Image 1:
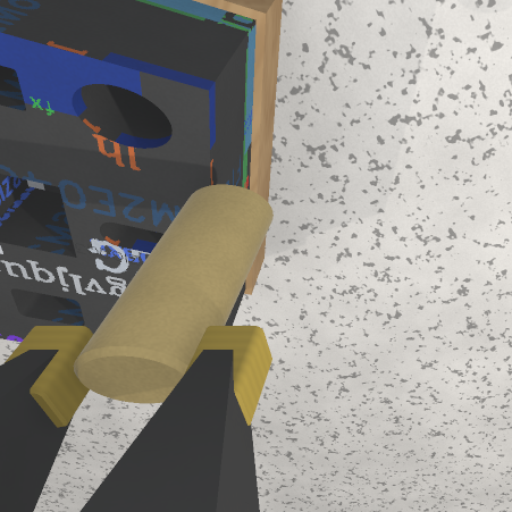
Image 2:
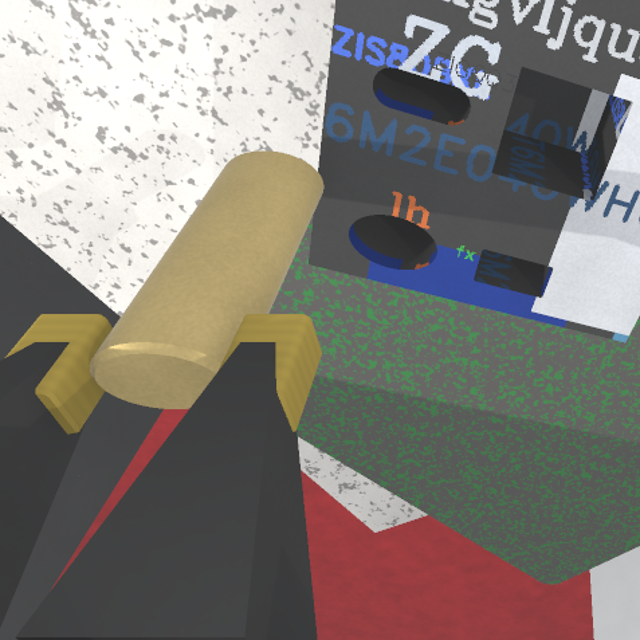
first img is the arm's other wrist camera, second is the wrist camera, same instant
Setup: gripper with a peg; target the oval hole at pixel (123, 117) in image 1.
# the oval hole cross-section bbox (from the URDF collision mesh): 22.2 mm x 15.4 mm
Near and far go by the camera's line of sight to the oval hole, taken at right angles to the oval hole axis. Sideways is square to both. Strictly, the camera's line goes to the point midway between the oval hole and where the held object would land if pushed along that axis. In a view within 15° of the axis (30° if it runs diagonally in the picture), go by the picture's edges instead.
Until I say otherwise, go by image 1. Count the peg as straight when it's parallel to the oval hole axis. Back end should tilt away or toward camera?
away
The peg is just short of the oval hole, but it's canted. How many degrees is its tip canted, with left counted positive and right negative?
-3.2°
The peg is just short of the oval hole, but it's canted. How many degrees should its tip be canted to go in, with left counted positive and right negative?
+3.2°
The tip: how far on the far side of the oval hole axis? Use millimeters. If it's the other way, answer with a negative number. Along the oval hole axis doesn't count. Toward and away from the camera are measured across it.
0
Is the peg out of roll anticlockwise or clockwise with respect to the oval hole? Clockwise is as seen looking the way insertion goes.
anticlockwise
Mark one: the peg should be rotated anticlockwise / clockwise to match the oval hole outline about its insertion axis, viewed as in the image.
clockwise
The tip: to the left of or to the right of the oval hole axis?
right
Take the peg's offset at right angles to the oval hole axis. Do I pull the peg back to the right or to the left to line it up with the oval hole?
left
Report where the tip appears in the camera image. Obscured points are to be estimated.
(231, 208)
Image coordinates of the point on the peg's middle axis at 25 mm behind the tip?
(199, 265)
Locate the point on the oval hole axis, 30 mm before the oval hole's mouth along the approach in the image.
(65, 185)
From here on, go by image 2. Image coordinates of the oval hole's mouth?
(393, 243)
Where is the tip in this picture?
(275, 179)
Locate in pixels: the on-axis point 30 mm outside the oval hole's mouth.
(368, 316)
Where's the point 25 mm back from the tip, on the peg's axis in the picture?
(237, 246)
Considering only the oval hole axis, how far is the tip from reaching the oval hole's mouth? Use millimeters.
8 mm
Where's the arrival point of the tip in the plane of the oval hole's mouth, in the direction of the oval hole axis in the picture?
(285, 164)
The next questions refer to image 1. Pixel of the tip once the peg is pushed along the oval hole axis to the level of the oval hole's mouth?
(239, 192)
